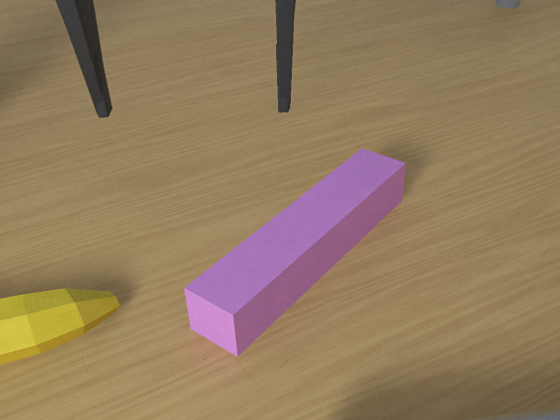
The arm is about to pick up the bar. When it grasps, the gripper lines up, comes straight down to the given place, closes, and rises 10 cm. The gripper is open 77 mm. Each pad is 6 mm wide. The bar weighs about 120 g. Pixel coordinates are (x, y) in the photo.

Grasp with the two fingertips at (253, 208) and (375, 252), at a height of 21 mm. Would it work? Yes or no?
Yes
